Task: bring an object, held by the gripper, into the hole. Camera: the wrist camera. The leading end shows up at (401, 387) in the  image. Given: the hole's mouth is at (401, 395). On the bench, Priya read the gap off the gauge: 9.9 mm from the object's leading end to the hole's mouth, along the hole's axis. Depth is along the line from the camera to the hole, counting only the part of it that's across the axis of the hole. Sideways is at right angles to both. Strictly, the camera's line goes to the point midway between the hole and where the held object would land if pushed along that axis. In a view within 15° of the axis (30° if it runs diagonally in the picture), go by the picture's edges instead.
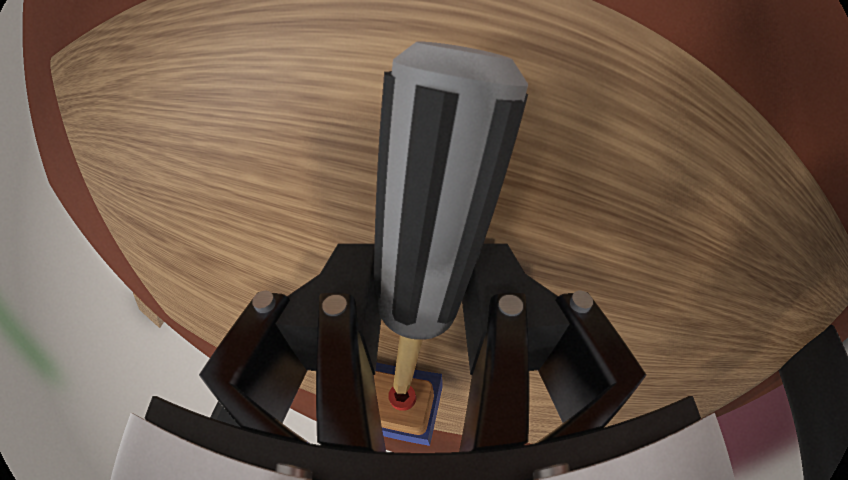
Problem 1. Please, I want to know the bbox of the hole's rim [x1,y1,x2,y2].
[394, 388, 409, 402]
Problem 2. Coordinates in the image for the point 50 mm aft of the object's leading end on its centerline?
(413, 325)
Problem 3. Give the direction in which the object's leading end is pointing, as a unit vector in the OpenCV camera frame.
[-0.13, 0.77, 0.63]
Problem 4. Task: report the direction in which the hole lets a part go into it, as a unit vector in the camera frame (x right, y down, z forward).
[0.08, 0.77, 0.63]
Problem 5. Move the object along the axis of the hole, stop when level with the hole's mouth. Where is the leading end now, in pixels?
(404, 394)
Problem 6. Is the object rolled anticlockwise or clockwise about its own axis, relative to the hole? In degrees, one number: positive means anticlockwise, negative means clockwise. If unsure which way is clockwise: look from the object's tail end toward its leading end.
12
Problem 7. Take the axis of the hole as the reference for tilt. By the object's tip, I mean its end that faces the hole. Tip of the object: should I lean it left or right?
Right.
